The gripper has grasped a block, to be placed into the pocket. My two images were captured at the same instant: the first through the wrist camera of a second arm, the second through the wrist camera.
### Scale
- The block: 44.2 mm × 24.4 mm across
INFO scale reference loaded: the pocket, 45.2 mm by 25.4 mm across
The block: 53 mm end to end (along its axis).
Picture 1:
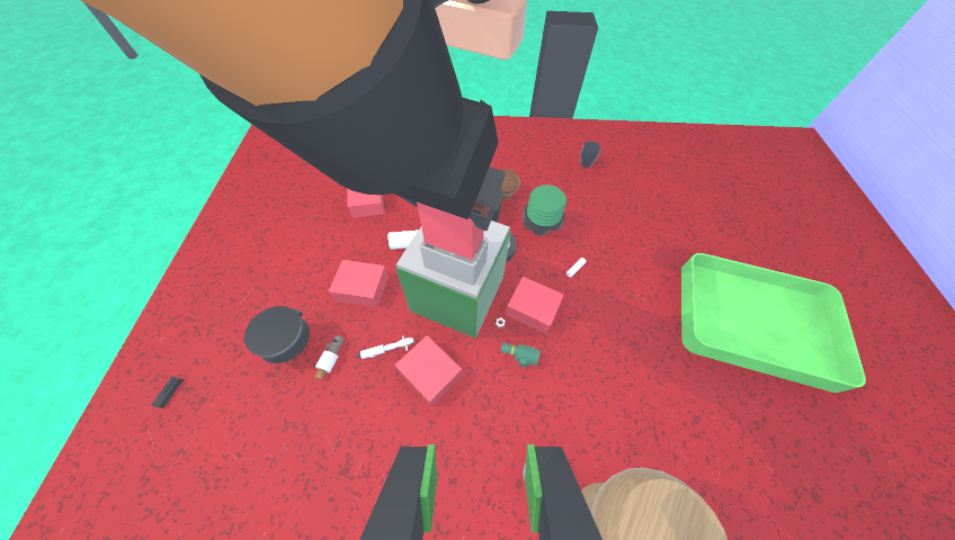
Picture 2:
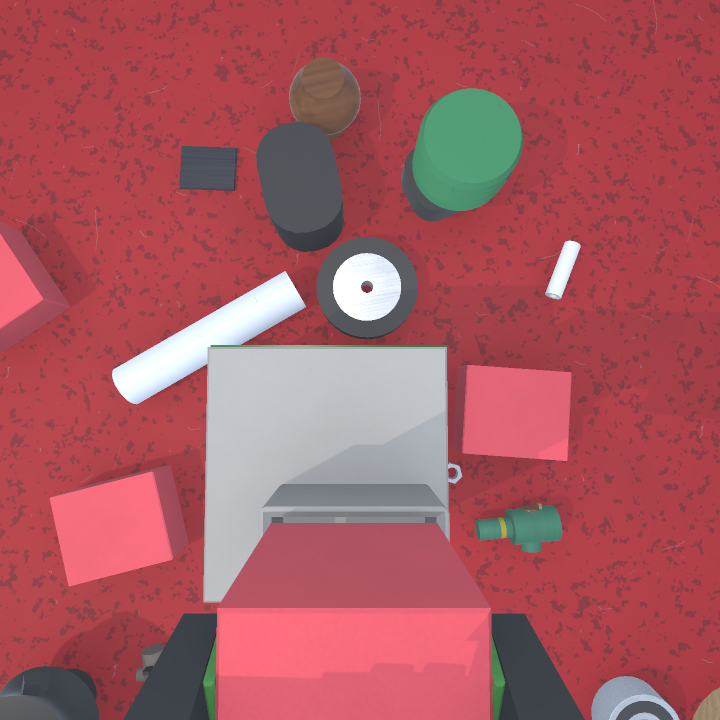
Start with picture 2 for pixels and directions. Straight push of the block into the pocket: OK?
Yes. It's lined up and straight, so guide it straight in.
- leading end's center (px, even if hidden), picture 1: (454, 240)
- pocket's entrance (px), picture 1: (454, 241)
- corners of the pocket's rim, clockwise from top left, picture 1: (437, 223), (484, 239), (472, 262), (423, 244)
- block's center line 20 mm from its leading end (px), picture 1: (453, 226)
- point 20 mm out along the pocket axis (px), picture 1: (453, 227)
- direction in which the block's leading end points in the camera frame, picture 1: [-0.03, 0.52, 0.85]
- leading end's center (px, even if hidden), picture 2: (354, 569)
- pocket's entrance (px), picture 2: (354, 567)
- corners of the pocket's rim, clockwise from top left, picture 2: (270, 519), (437, 519), (438, 615), (269, 615)
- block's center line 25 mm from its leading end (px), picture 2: (354, 610)
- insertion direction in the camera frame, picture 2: [0.00, 0.06, 1.00]
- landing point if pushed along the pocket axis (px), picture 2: (354, 567)
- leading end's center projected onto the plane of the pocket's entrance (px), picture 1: (454, 241)
